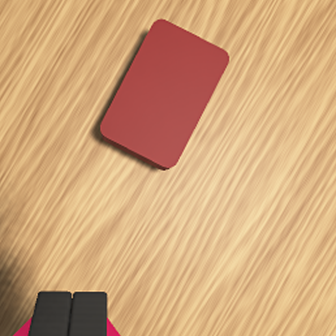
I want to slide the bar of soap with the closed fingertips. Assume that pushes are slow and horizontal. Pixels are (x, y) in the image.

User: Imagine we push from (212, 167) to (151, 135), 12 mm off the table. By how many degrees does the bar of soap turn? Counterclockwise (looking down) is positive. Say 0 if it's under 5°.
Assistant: -29
